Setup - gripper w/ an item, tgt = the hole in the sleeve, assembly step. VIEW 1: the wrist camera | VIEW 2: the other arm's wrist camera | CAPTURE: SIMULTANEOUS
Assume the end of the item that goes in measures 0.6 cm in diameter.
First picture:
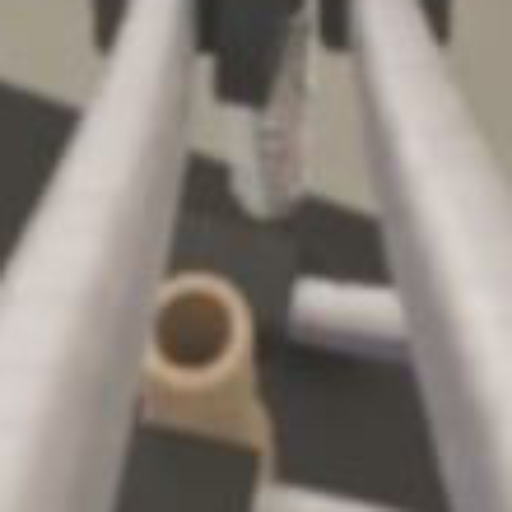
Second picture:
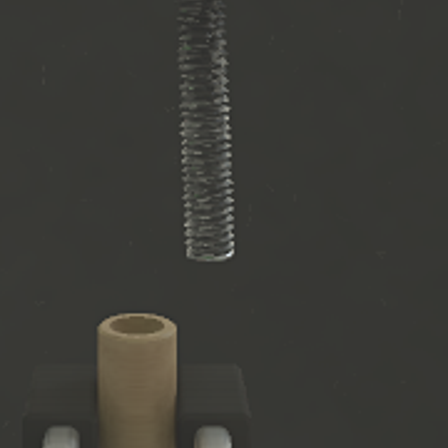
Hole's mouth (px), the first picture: (193, 329)
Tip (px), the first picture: (269, 185)
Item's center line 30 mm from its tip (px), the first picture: (272, 17)
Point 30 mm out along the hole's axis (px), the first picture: (178, 163)
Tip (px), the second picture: (210, 255)
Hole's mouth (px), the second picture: (137, 325)
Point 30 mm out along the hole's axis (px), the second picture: (137, 93)
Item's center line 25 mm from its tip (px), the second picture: (202, 51)
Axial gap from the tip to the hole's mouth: 10.7 mm
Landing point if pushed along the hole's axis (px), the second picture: (209, 339)
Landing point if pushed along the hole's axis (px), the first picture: (271, 242)

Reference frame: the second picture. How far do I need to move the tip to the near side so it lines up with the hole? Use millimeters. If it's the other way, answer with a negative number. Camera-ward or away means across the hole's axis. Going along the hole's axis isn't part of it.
-4.8

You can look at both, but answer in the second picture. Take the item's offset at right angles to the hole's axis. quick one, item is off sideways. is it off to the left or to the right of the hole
to the right

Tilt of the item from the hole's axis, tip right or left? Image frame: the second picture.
Right

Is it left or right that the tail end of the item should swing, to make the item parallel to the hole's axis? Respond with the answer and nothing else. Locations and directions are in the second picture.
Right

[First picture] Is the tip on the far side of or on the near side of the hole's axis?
Far side

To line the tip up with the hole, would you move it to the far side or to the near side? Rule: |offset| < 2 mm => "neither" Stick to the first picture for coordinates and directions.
Near side
